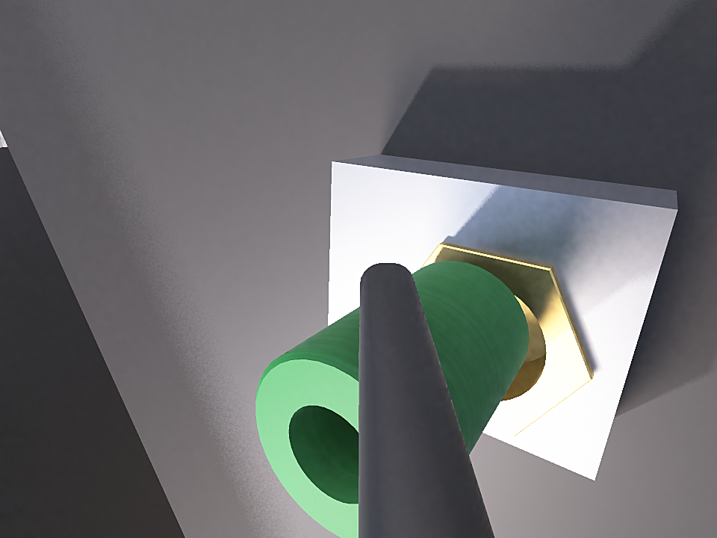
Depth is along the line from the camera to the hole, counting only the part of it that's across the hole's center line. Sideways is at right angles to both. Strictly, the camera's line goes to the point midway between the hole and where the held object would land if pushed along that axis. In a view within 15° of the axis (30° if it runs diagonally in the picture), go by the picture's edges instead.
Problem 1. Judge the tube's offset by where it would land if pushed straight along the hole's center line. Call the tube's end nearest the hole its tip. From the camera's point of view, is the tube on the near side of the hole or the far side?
The near side.

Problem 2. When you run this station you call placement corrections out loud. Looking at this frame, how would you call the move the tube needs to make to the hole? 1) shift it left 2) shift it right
2

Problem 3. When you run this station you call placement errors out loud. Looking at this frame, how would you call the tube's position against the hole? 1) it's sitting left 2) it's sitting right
1

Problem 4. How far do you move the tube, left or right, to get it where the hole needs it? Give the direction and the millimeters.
6.4 mm right
